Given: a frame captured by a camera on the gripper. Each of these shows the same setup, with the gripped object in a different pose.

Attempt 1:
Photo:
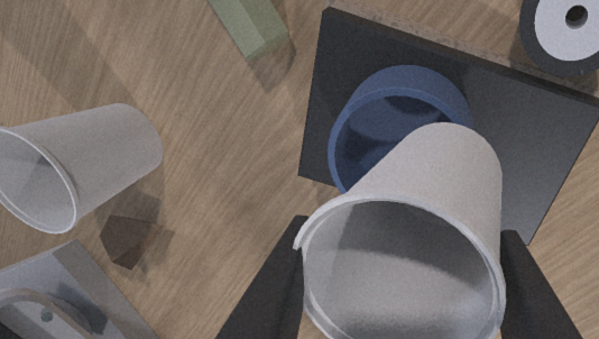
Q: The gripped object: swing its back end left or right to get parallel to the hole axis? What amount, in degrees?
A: Right, 9 degrees

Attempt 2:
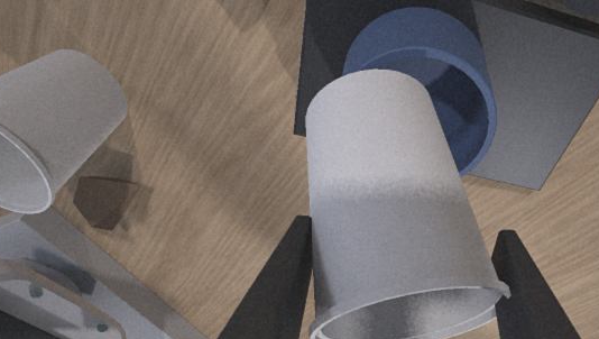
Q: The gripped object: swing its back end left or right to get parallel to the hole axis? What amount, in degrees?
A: Left, 13 degrees

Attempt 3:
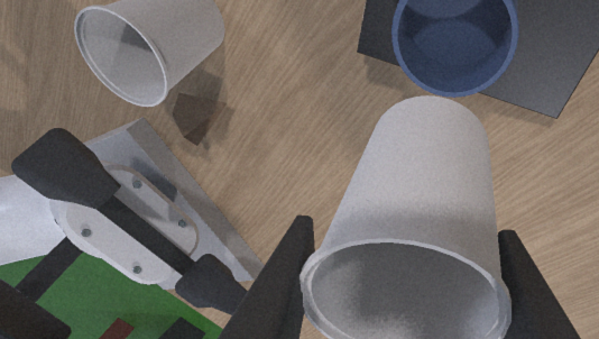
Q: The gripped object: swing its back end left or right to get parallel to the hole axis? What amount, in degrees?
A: 0 degrees

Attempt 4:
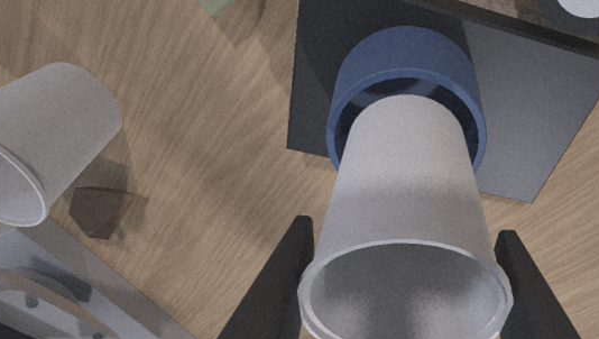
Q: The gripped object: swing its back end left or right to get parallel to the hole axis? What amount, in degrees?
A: 0 degrees

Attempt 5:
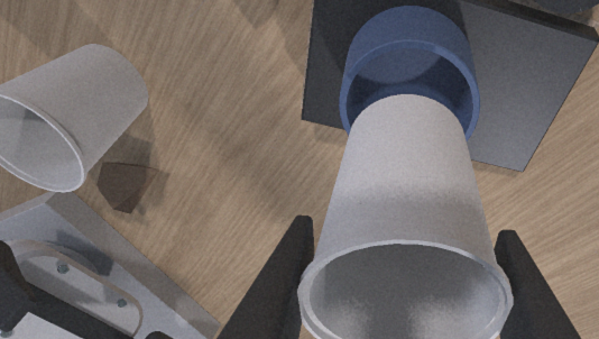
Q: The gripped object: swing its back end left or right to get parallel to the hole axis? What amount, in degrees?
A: 0 degrees

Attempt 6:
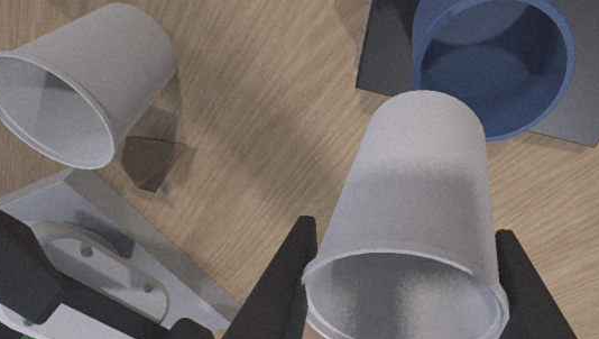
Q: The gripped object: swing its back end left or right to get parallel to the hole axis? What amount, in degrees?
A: Right, 6 degrees

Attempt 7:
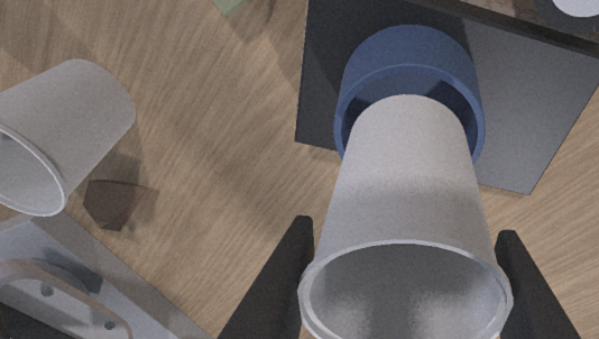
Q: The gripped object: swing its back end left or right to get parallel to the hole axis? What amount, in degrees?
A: 0 degrees

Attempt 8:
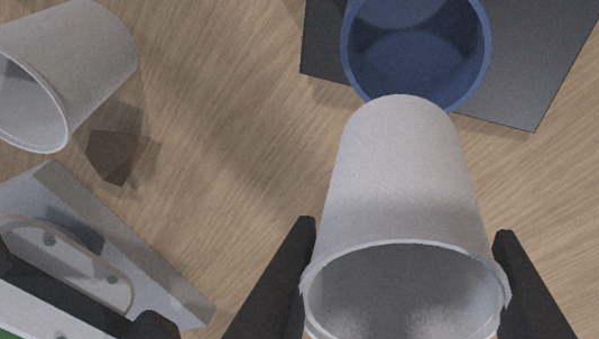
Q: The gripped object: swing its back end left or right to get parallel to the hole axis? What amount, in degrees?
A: Left, 2 degrees
